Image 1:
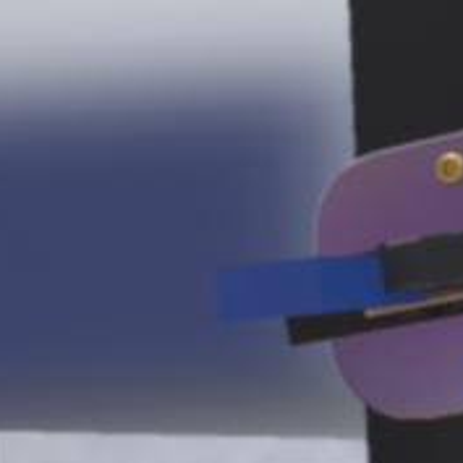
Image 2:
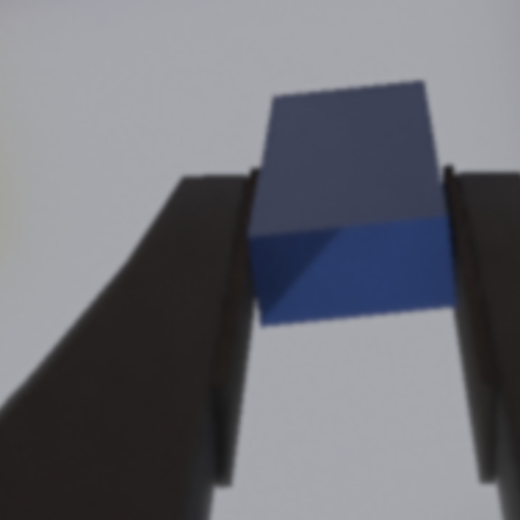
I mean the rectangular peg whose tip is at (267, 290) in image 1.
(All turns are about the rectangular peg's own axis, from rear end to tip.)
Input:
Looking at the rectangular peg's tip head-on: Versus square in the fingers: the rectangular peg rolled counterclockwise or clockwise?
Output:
Clockwise
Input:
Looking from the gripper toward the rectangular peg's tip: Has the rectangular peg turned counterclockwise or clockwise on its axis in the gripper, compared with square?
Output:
Counterclockwise
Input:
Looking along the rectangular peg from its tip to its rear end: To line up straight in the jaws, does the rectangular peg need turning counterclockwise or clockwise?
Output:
Counterclockwise
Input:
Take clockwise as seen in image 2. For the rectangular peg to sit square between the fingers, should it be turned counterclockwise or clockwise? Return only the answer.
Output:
Clockwise
